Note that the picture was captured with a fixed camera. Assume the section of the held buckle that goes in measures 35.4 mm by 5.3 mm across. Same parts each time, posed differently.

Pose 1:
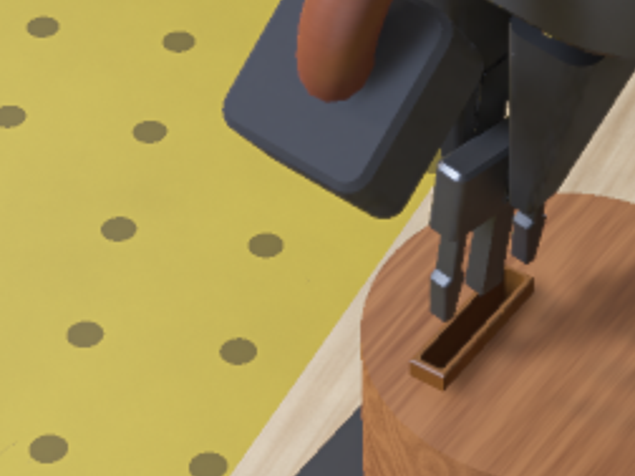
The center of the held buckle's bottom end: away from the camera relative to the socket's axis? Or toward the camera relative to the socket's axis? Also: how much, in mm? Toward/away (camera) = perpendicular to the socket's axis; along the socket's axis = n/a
1.4 mm toward

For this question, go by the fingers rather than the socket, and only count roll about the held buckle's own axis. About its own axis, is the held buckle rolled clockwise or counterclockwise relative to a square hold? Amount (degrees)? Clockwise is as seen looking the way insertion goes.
5.5 degrees clockwise

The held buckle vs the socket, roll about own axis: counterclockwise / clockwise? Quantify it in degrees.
8.7 degrees clockwise
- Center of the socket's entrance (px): x=473, y=317
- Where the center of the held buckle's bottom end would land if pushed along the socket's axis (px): x=481, y=322

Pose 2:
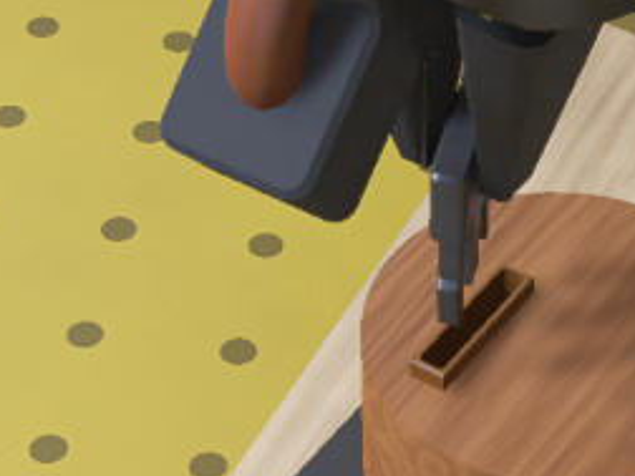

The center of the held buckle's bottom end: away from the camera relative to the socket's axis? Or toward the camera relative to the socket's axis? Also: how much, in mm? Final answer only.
5.9 mm toward

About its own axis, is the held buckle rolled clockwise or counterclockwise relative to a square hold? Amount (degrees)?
20.7 degrees counterclockwise

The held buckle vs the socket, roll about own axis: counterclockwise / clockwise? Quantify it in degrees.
20.7 degrees counterclockwise
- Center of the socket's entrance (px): x=473, y=317
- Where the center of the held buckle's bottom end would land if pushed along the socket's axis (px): x=461, y=335

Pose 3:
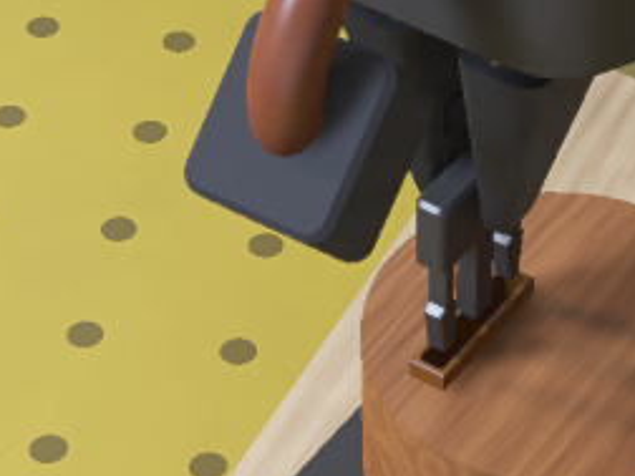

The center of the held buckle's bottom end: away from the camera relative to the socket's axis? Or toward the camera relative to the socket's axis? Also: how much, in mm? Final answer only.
0.0 mm

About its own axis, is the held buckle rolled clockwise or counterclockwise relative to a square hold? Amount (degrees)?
0.0 degrees

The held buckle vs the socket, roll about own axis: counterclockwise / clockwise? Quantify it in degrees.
0.0 degrees
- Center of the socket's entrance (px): x=473, y=317
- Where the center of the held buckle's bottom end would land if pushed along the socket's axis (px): x=473, y=317

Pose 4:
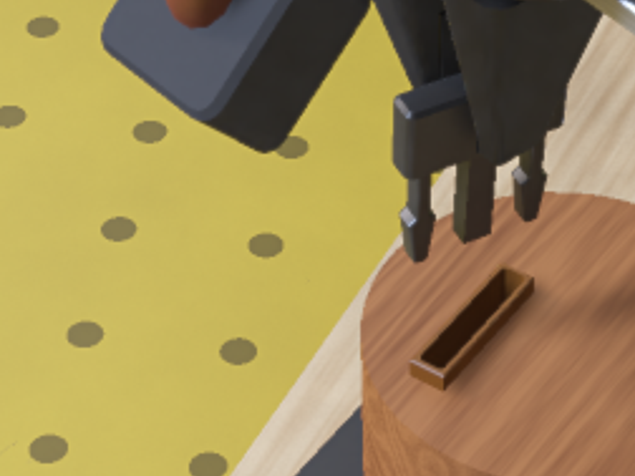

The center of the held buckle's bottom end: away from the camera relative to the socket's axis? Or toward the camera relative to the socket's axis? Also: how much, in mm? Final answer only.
2.1 mm toward

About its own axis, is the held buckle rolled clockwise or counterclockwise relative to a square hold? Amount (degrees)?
12.4 degrees clockwise

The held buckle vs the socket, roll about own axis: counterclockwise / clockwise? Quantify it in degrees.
27.3 degrees clockwise
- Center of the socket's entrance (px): x=473, y=317
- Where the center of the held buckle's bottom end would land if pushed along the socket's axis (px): x=468, y=323

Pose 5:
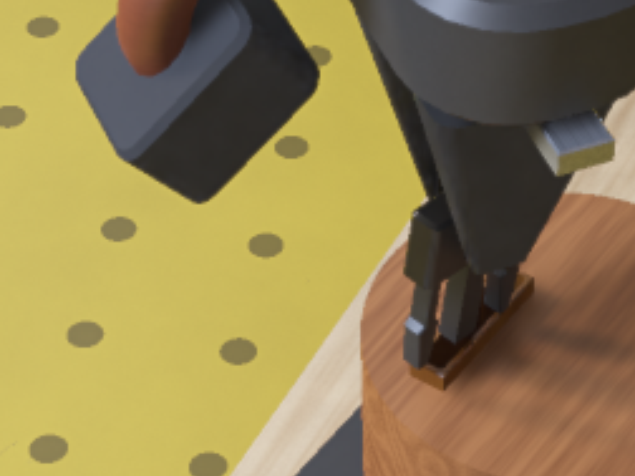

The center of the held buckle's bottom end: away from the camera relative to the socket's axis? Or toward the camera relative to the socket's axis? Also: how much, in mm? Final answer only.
6.7 mm toward

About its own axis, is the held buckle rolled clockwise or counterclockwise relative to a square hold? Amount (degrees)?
24.9 degrees counterclockwise

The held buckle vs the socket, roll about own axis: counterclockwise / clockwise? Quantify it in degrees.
8.7 degrees clockwise
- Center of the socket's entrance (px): x=473, y=317
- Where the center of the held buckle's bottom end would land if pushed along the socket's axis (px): x=456, y=337

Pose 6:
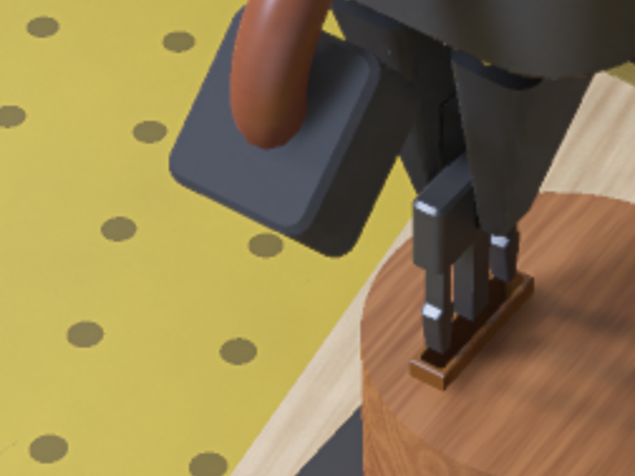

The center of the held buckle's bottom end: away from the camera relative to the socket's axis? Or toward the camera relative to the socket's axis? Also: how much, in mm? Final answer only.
0.0 mm

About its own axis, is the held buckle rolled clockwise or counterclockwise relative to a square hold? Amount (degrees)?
2.3 degrees counterclockwise

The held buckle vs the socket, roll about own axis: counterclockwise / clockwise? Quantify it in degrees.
0.0 degrees
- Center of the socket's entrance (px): x=473, y=317
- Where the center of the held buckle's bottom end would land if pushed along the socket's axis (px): x=470, y=317

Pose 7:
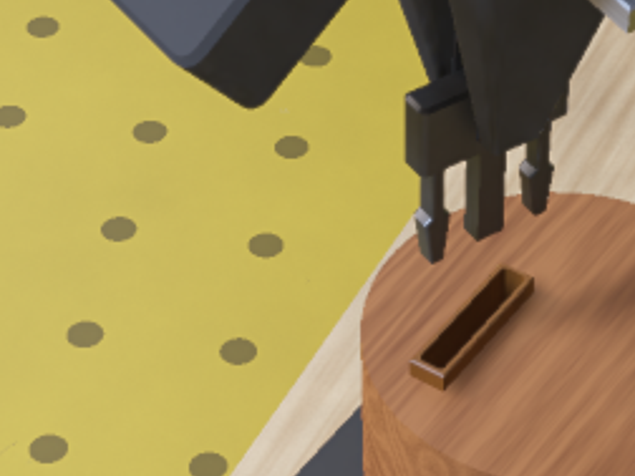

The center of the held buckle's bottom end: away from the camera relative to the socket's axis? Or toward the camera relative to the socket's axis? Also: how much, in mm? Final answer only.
1.4 mm away

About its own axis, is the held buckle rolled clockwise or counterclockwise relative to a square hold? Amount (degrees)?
0.0 degrees

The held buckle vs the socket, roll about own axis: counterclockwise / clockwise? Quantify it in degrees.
21.9 degrees clockwise
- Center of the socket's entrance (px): x=473, y=317
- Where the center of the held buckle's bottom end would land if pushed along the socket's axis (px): x=480, y=313

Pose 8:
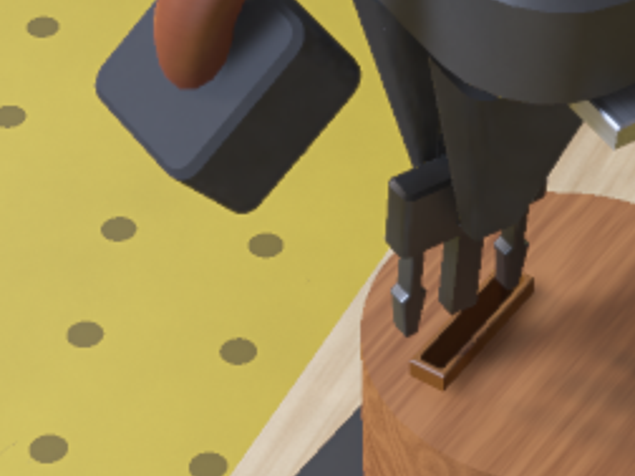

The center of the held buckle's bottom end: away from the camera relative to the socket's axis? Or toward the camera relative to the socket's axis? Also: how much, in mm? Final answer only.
6.9 mm toward

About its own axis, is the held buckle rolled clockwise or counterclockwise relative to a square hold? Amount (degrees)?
0.0 degrees

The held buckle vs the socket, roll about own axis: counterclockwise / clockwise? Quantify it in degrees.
21.6 degrees clockwise
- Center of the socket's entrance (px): x=473, y=317
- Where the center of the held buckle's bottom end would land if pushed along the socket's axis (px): x=456, y=338
